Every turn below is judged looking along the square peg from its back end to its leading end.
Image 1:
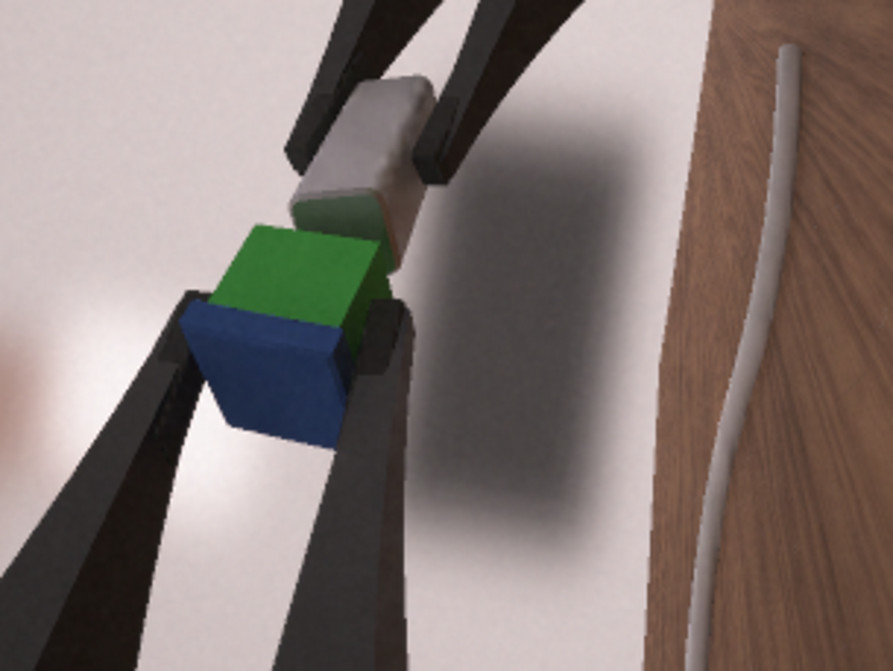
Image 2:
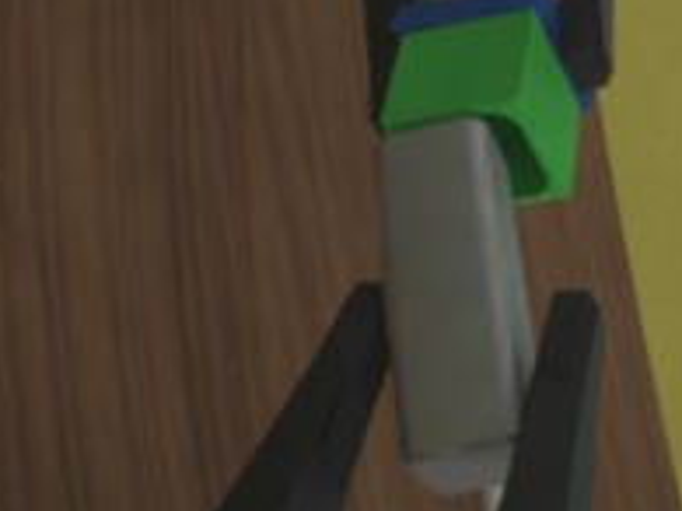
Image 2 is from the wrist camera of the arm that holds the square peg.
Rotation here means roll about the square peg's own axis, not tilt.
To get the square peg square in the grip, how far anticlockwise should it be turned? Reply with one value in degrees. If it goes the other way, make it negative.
1
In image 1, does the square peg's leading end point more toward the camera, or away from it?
Toward
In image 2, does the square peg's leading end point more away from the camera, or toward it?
Away
